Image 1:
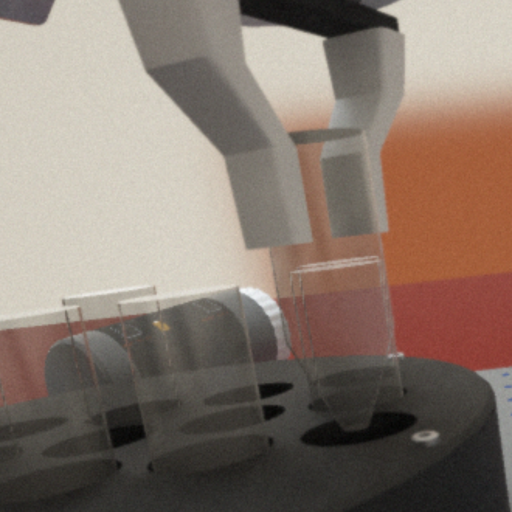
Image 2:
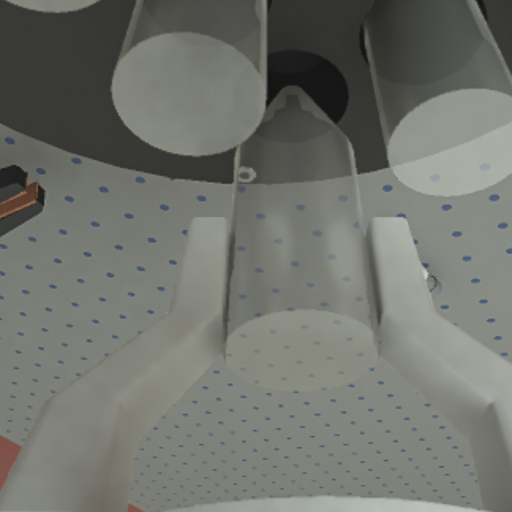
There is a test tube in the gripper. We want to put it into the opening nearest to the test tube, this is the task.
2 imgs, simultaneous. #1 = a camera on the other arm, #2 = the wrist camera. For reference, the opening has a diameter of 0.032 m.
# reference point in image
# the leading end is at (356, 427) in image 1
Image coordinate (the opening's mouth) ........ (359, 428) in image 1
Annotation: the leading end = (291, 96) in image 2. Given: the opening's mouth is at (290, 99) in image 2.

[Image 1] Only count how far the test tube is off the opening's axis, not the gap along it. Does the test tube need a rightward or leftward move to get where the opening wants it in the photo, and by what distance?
Rightward, 1 mm
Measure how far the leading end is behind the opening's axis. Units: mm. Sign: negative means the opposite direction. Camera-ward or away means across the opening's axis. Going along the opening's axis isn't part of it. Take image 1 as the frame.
1
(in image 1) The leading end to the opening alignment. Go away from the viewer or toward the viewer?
toward
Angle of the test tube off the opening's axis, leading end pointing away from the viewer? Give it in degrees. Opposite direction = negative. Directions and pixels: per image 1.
0
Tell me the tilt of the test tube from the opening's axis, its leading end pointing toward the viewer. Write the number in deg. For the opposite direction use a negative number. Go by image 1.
0
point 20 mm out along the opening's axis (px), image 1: (347, 356)
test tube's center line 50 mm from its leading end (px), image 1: (325, 245)
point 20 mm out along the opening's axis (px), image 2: (292, 148)
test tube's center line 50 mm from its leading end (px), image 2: (297, 237)
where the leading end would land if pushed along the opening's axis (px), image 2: (291, 95)
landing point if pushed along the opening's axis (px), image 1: (356, 427)
